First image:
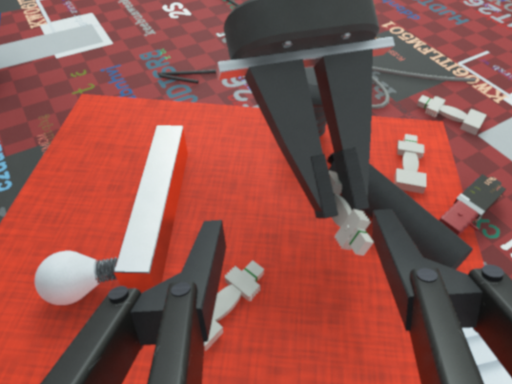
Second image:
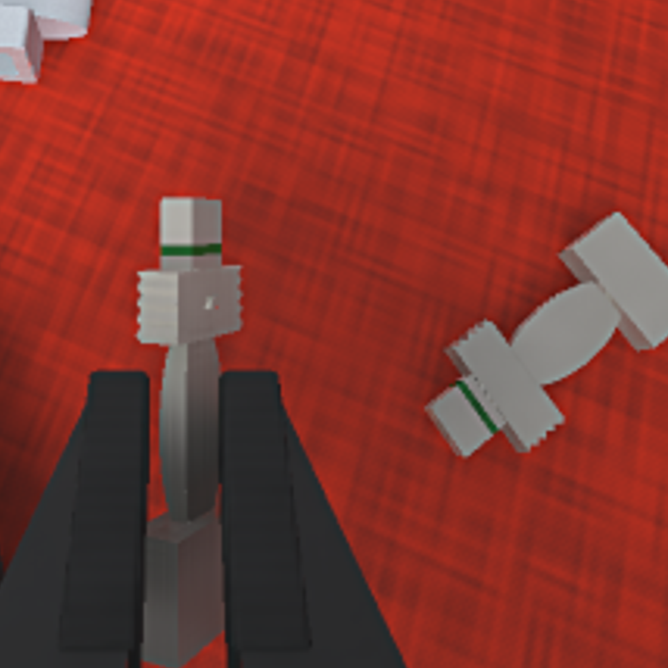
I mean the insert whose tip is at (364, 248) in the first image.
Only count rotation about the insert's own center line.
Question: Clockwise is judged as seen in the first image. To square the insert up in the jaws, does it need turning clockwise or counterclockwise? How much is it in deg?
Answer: Counterclockwise, 30 degrees

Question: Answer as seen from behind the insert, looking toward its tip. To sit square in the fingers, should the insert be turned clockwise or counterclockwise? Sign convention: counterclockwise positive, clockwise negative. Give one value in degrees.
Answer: -30

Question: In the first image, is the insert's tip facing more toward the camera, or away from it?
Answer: Toward

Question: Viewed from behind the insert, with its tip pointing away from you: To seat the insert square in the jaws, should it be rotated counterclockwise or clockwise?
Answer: Clockwise
